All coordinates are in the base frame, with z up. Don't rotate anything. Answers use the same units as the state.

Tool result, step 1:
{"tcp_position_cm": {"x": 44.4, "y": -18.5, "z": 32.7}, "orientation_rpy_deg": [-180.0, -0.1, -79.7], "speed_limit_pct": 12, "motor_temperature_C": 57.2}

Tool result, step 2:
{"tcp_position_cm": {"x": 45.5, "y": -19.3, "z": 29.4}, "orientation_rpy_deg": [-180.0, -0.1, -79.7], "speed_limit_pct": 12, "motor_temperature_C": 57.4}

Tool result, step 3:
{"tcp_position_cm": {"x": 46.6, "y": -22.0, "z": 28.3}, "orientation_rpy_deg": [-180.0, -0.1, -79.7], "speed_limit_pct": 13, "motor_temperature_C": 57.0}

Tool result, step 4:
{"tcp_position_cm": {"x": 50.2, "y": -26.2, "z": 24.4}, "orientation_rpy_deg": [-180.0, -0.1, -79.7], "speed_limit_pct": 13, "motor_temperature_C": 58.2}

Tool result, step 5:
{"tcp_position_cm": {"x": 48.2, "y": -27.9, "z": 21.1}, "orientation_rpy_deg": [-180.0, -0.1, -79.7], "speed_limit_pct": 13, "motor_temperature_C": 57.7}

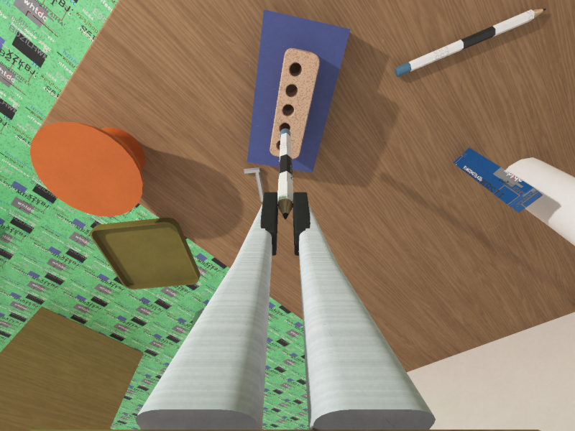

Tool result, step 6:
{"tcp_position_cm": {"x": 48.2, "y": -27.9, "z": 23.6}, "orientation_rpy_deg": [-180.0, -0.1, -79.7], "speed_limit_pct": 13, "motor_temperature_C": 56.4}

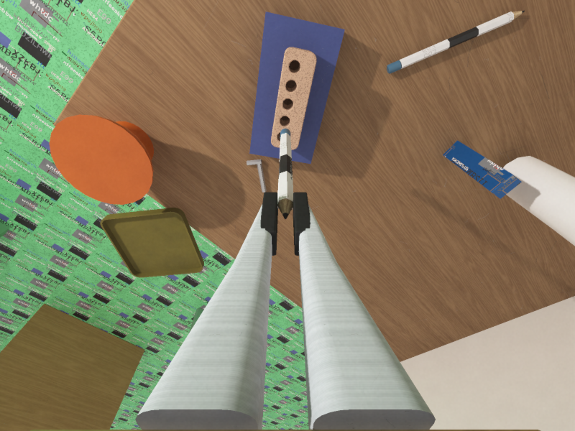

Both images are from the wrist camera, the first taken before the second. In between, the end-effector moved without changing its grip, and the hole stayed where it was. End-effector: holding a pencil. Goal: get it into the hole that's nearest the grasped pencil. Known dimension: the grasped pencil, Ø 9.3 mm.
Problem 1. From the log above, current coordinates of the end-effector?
{"x": 48.2, "y": -27.9, "z": 23.6}
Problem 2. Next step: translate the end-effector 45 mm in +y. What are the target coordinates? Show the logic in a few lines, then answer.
Now at {"x": 48.2, "y": -27.9, "z": 23.6}
Move by {"x": 0.0, "y": 4.5, "z": 0.0}
x: 48.2 + 0.0 = 48.2
y: -27.9 + 4.5 = -23.4
z: 23.6 + 0.0 = 23.6
=> {"x": 48.2, "y": -23.4, "z": 23.6}
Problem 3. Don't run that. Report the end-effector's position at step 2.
{"x": 45.5, "y": -19.3, "z": 29.4}
